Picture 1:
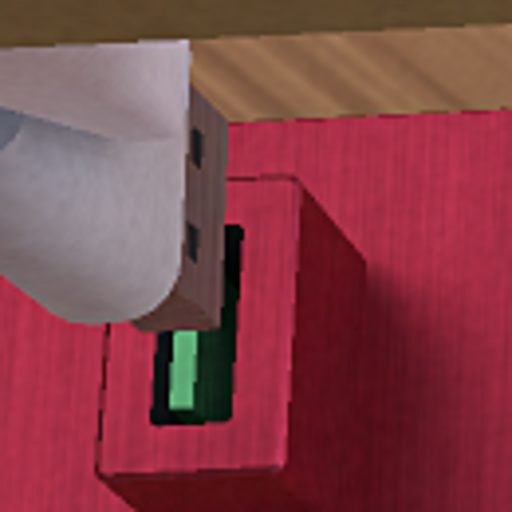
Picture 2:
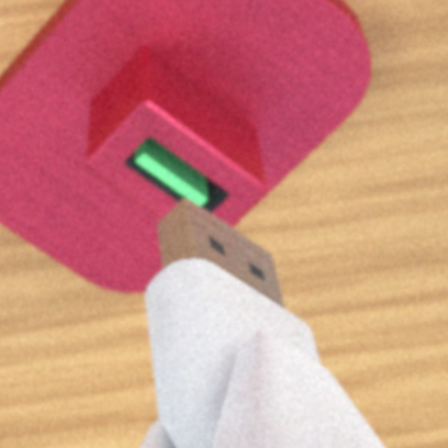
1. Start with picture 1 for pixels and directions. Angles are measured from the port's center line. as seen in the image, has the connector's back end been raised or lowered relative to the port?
it's been lowered.
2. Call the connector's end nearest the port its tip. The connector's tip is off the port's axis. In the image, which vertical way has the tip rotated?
Up
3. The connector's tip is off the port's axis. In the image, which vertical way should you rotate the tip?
Down
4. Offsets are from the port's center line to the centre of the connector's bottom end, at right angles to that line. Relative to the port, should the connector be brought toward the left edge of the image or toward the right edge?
It should be brought toward the left edge.
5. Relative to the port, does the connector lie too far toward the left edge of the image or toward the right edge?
It lies too far toward the right edge.
